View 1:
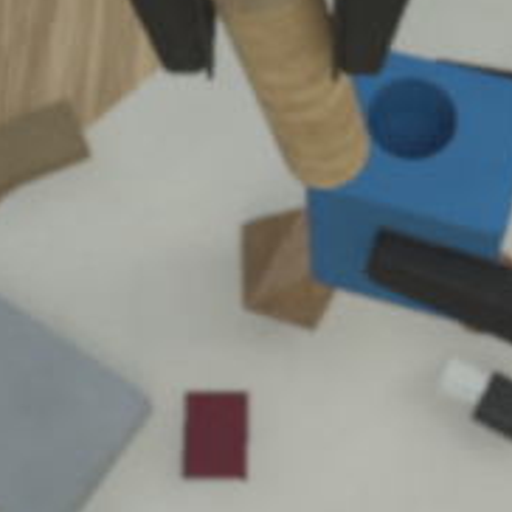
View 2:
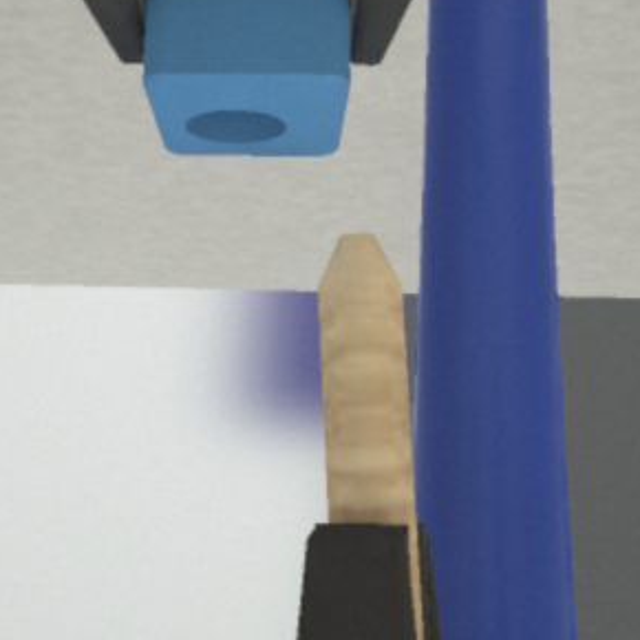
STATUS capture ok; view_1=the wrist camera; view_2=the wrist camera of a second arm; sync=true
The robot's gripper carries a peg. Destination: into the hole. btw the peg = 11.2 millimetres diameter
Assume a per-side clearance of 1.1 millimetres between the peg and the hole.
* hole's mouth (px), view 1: (411, 118)
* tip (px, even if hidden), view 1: (333, 168)
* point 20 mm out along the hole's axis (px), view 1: (419, 53)
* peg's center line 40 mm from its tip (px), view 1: (279, 22)
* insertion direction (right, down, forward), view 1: [0.01, 0.44, 0.90]
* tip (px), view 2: (356, 234)
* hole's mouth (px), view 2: (236, 127)
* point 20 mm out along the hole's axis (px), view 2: (232, 277)
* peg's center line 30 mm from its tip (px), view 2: (369, 466)
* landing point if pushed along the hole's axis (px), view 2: (355, 145)
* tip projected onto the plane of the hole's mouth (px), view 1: (333, 204)
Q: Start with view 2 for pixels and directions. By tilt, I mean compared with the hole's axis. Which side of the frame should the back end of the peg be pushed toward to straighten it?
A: Left
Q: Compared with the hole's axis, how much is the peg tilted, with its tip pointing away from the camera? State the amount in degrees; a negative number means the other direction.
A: -8
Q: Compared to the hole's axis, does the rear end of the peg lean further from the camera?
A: yes
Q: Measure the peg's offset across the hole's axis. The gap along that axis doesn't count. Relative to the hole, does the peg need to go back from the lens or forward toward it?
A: Forward toward the lens, 7.6 mm.
